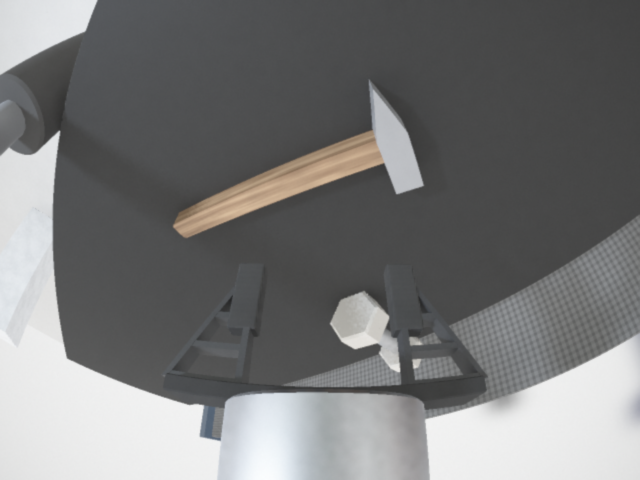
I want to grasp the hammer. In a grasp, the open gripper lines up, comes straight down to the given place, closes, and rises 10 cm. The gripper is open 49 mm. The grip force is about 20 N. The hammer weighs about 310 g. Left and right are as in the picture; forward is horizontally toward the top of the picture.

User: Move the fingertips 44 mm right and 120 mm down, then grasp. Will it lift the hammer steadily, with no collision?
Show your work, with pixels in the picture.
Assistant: Open fingertips: (353, 132) and (420, 135)
Their height above the table: 11 mm
Way in: clear.
The fingers overlap it by 12 mm from their tips.
Width at the pads: 25 mm
Once gripped, the pads press on it about 15° from head-on.
Weight: about 310 g
Center of mass: (376, 151), 18 mm horizontally from the middle of where it's gripped
The pads can hold that.
Answer: Yes.

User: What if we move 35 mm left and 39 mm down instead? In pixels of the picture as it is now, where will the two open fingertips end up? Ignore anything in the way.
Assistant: (212, 207) and (305, 206)

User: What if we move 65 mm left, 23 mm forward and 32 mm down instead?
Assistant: (143, 184) and (234, 178)

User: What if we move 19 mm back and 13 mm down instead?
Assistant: (275, 270) and (375, 271)

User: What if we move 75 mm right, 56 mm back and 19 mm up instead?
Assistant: (416, 358) and (491, 350)

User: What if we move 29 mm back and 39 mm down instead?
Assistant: (281, 244) and (367, 245)

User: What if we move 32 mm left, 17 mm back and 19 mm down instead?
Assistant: (216, 257) and (310, 258)

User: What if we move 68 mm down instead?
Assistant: (283, 173) and (368, 173)

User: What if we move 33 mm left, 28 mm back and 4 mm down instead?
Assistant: (214, 293) and (308, 296)
